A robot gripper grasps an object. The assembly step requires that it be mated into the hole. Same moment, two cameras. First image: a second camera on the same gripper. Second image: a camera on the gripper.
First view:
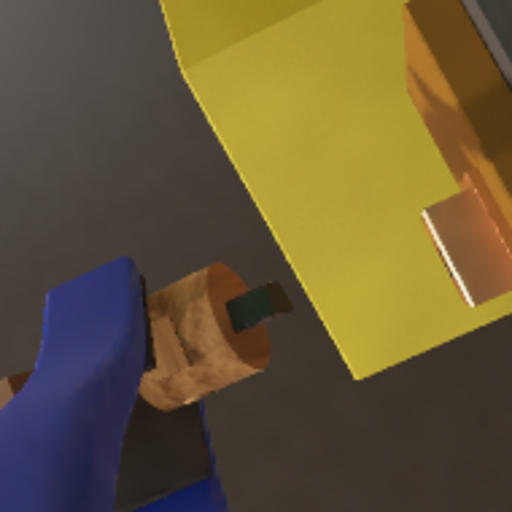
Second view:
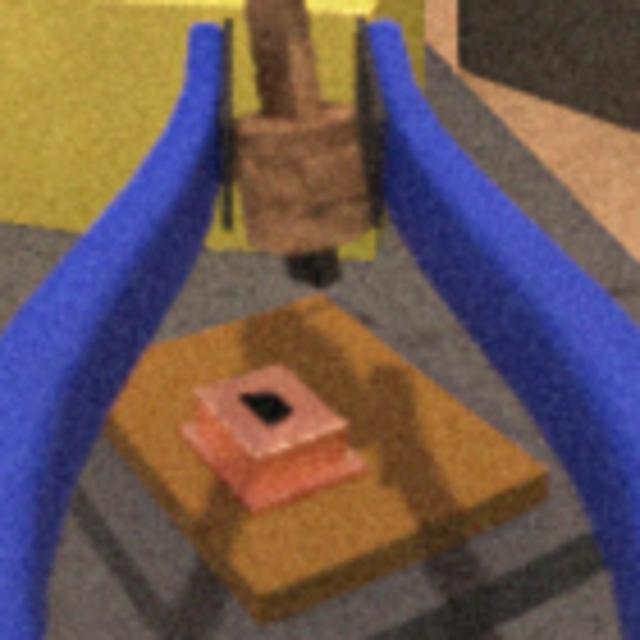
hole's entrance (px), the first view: (444, 260)
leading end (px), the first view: (278, 297)
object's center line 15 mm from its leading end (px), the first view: (192, 337)
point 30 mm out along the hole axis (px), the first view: (257, 345)
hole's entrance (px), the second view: (268, 406)
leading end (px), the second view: (316, 278)
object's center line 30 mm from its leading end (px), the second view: (283, 62)
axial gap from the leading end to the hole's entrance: 23.4 mm
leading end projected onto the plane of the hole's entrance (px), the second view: (320, 417)
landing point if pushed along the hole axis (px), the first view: (429, 227)
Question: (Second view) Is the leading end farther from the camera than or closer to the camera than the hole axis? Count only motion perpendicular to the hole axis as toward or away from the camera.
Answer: closer
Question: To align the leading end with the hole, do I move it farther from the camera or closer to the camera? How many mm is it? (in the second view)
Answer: farther, 3.1 mm
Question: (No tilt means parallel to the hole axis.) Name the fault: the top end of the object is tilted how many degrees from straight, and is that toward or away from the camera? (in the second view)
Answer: 12 degrees away from the camera
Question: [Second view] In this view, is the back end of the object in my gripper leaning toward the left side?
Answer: Yes
